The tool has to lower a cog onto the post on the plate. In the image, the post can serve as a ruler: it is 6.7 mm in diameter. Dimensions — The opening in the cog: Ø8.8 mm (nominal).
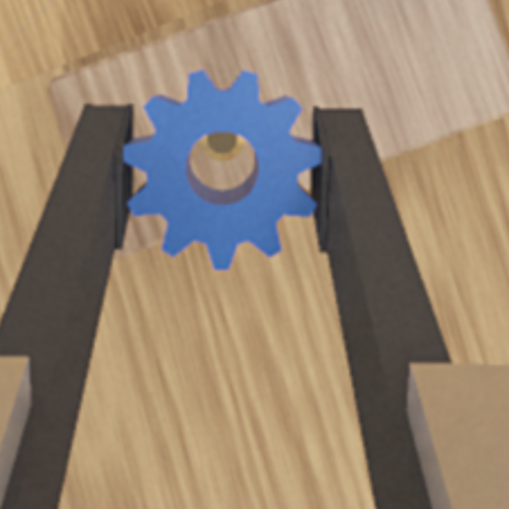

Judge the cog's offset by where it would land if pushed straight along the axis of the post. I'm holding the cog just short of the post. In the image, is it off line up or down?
down
